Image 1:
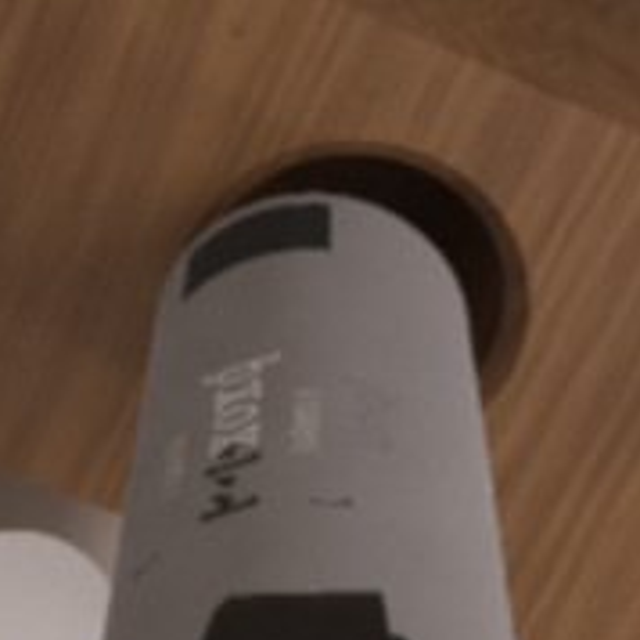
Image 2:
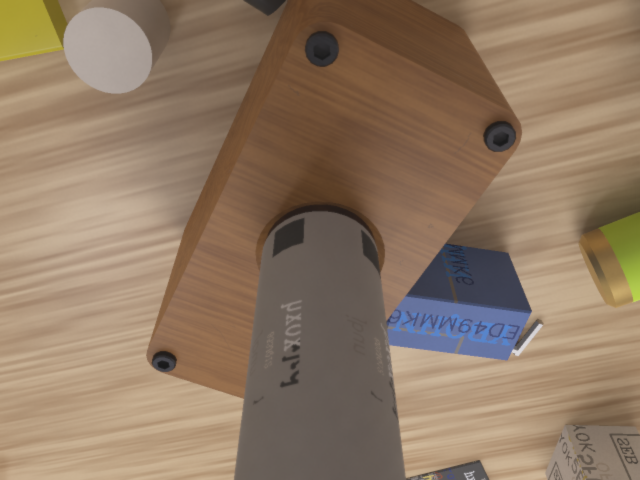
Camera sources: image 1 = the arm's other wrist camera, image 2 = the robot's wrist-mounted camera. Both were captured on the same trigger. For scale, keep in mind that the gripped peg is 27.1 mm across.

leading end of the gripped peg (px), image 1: [311, 339]
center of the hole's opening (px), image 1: [352, 306]
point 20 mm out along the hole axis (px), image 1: [355, 416]
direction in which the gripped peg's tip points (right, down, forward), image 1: [0.02, -0.33, 0.94]
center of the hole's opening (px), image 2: [320, 256]
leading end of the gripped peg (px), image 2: [320, 260]
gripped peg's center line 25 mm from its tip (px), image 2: [320, 335]
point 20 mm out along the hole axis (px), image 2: [320, 311]
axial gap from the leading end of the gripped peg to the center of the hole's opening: 6.1 mm
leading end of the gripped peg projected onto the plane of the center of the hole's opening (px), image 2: [320, 244]
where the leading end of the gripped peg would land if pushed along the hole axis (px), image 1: [311, 308]
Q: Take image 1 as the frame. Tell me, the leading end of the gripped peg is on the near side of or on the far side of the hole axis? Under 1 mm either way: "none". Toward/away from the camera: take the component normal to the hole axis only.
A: none
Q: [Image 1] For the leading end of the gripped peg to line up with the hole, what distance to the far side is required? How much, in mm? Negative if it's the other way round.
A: -0.2
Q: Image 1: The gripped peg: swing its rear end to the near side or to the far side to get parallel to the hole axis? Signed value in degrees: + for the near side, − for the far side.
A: 0
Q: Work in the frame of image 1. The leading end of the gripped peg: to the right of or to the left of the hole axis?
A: left
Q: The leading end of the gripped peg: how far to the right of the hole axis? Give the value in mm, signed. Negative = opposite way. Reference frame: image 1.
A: -3.6
